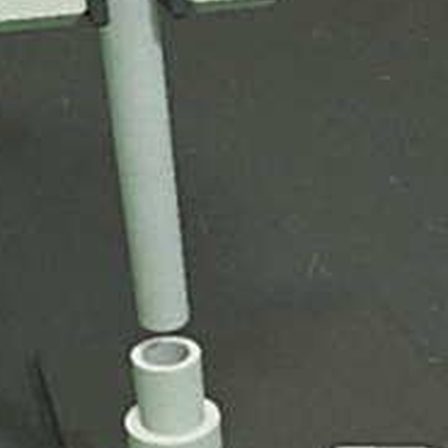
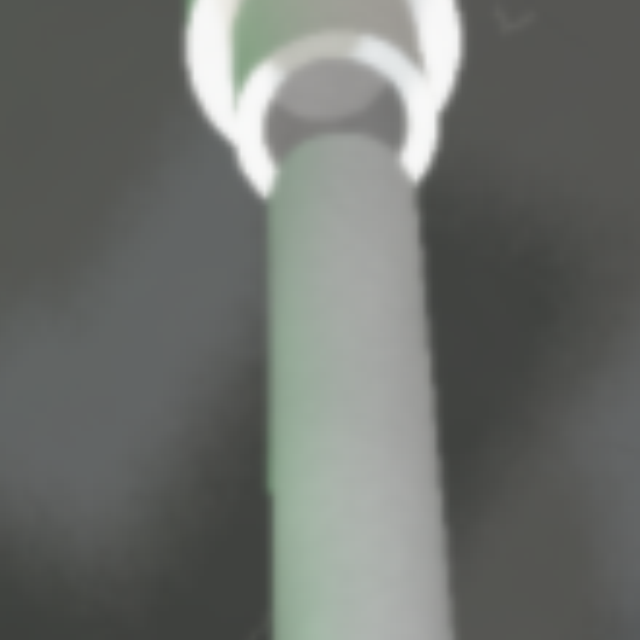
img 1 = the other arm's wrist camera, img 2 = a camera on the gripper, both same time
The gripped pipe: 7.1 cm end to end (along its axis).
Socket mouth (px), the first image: (165, 353)
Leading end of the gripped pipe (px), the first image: (163, 317)
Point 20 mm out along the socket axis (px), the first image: (152, 227)
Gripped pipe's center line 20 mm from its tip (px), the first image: (148, 191)
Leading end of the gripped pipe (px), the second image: (341, 199)
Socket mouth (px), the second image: (335, 127)
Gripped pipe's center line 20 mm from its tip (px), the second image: (352, 417)
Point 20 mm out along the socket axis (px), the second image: (359, 295)
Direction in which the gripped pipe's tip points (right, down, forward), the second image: [0.00, -0.56, 0.83]
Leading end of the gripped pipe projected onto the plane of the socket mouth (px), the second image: (334, 147)
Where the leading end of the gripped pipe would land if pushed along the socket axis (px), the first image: (167, 357)
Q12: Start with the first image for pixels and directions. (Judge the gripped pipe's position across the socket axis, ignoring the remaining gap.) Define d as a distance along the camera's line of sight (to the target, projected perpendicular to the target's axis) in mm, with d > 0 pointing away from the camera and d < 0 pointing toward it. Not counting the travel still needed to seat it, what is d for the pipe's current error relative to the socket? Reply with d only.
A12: -1.0
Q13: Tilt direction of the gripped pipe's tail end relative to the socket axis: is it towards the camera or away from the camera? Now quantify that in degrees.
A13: 5° towards
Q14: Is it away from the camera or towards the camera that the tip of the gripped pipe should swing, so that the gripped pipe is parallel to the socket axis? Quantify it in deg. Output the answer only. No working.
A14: 5° towards
